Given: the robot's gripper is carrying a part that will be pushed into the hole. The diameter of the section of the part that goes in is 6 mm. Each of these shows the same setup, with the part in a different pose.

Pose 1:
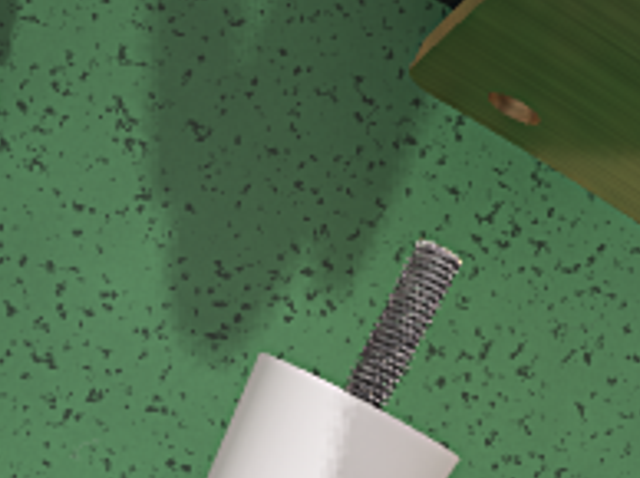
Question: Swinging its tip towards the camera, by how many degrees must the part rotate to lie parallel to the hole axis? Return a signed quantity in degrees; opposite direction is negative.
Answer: 0
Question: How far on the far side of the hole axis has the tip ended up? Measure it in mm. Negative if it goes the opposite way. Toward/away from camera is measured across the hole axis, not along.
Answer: 0.0

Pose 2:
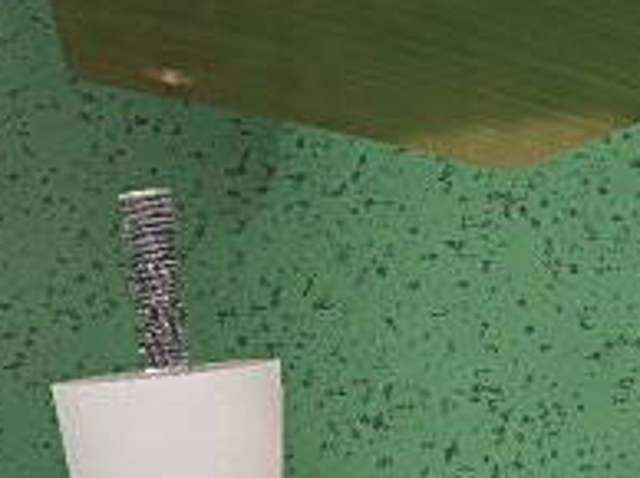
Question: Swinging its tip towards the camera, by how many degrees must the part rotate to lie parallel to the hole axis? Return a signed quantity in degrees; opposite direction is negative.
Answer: 0
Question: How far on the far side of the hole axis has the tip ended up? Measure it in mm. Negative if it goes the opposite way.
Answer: -6.0

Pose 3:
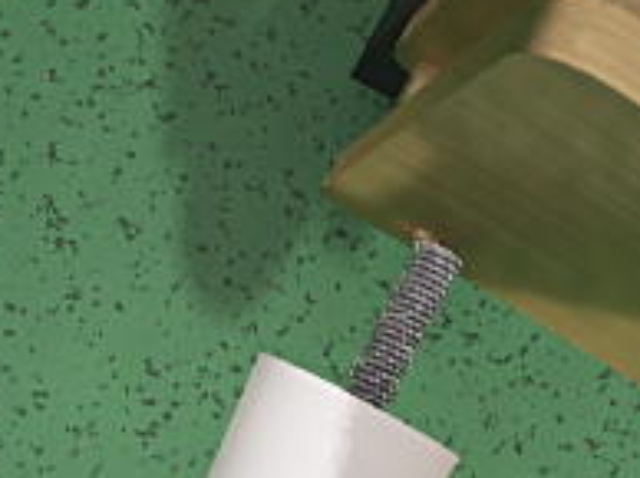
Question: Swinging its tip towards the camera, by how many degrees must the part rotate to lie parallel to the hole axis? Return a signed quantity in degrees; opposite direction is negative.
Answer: 1
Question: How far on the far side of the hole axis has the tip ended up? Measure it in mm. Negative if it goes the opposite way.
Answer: -1.3

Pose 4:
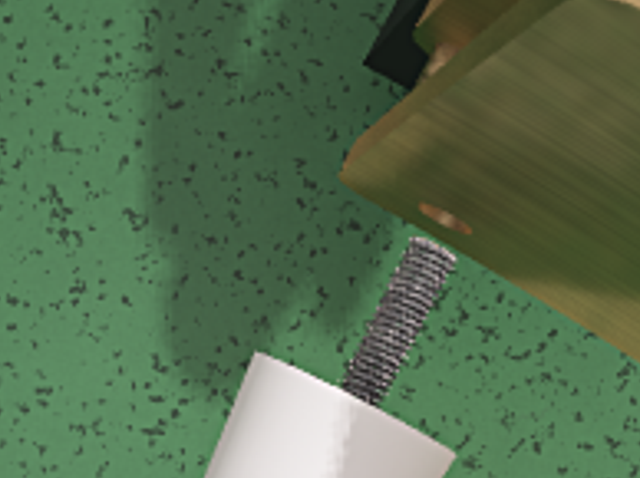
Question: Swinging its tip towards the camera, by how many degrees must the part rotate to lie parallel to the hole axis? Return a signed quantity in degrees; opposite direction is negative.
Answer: 0
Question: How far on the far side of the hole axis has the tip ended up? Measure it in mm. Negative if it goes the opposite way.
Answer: 4.0

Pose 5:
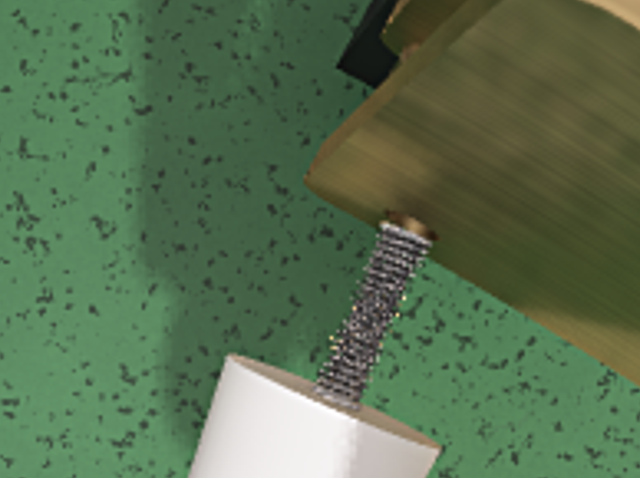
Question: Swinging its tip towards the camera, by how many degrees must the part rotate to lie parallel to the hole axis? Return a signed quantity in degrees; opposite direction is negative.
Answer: -7
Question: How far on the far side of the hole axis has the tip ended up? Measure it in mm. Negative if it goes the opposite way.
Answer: 1.2

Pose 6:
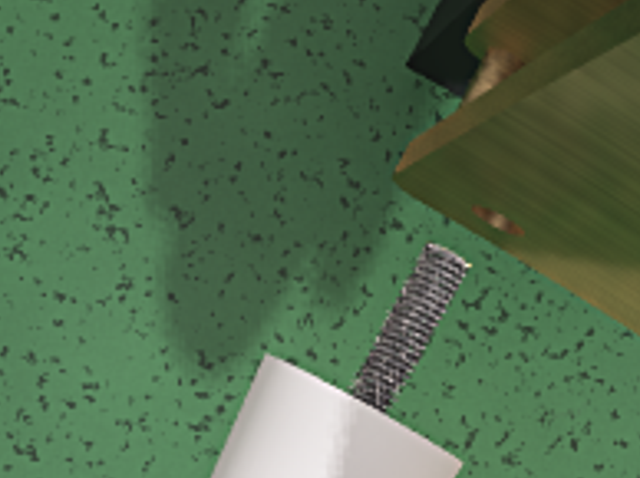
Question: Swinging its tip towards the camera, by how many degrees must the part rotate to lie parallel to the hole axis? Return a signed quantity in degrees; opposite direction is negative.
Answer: 0
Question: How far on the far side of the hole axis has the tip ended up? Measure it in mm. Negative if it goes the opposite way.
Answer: 1.0

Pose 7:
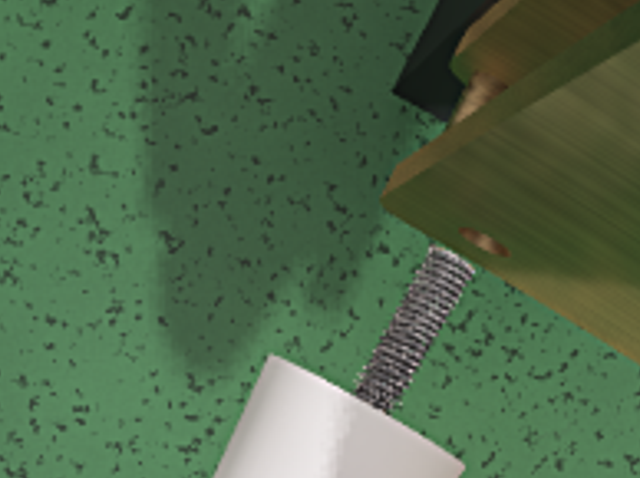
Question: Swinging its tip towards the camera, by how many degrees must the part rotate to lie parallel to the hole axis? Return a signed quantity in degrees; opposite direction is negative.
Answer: -2
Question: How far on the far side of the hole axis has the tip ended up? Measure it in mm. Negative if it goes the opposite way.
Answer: -1.2

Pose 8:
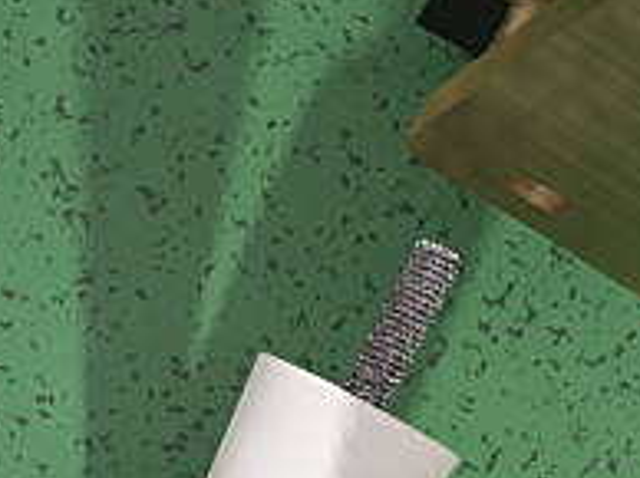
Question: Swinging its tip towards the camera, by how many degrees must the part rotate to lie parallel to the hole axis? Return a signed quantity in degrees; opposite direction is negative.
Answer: 0
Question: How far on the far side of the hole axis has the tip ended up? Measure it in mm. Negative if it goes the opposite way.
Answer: 28.4
